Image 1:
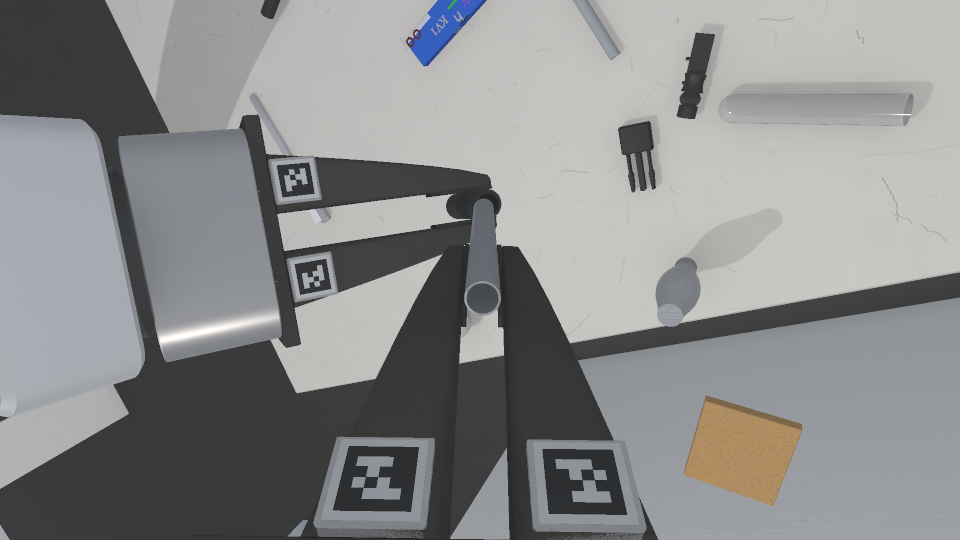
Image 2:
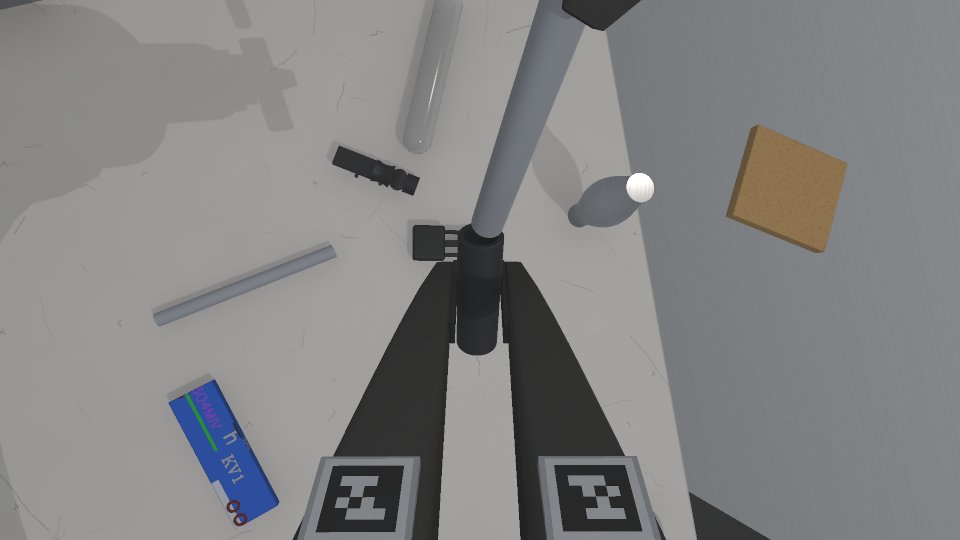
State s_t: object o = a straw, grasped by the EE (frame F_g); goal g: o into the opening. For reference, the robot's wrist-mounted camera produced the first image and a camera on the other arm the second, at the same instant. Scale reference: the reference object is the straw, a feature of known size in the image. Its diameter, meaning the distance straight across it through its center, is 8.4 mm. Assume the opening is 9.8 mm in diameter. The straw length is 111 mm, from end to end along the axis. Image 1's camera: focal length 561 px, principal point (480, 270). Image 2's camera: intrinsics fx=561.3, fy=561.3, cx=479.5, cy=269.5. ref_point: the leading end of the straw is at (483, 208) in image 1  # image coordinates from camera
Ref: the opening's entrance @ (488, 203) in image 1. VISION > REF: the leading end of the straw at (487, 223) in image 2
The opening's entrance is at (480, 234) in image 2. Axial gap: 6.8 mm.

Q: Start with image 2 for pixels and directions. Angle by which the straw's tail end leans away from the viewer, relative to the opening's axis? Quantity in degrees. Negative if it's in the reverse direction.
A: -23
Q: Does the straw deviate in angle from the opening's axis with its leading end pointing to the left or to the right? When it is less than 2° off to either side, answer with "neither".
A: left
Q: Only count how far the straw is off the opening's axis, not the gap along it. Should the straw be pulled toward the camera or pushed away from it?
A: pushed
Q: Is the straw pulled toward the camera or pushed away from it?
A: pulled
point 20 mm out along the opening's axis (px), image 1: (506, 202)
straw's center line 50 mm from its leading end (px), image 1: (483, 236)
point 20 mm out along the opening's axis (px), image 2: (483, 167)
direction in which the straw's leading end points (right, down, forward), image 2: [-0.18, 0.48, 0.86]
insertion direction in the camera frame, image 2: [-0.03, 0.79, 0.61]
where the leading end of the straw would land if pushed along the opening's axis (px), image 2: (486, 245)
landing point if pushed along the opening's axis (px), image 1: (477, 208)
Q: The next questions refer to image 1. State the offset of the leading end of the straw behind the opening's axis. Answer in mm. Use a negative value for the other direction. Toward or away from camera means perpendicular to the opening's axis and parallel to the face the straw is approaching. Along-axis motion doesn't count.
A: -4.9
